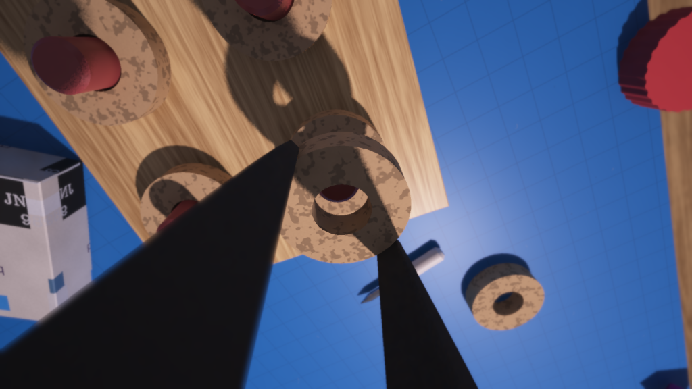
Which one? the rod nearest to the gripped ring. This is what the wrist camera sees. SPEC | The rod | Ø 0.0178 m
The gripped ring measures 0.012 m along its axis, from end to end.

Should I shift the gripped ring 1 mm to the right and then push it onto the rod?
Not yet. That move goes the wrong way. Tilt the gripped ring's tail end 6° nearer to the camera, pivoting on its leading end. Shift the gripped ring 1 mm to the left. Then guide it straight on.
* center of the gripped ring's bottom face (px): (341, 192)
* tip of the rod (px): (337, 183)
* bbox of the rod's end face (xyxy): [319, 166, 356, 200]
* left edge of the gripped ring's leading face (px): (277, 196)
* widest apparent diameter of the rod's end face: 37 px
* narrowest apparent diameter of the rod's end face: 34 px
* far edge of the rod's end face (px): (338, 200)
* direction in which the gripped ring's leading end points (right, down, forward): [-0.03, -0.51, 0.86]
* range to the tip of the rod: 12.9 cm
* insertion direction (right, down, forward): [-0.05, -0.42, 0.90]
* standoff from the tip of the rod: 9 mm
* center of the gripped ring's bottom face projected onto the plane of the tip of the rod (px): (340, 182)
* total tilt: 6°
